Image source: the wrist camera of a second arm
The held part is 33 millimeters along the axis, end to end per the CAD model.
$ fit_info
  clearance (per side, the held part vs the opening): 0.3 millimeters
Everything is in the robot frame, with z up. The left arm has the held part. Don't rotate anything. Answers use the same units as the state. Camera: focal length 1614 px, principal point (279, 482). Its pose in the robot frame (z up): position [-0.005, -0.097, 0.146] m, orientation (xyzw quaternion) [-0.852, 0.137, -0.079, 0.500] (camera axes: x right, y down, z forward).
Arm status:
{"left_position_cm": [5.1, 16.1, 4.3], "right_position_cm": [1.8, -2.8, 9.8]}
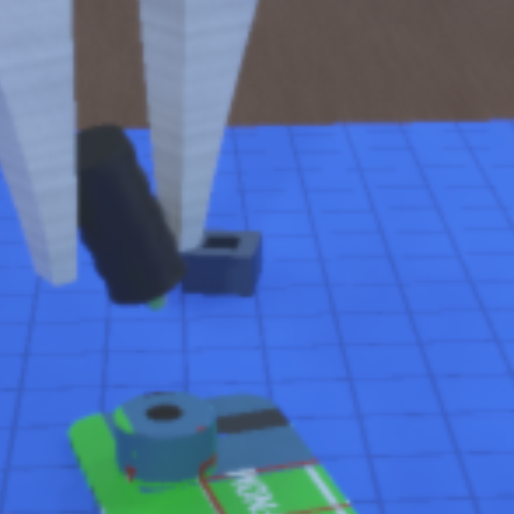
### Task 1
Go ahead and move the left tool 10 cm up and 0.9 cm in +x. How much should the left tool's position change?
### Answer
[0.9, 0.0, 10.0]
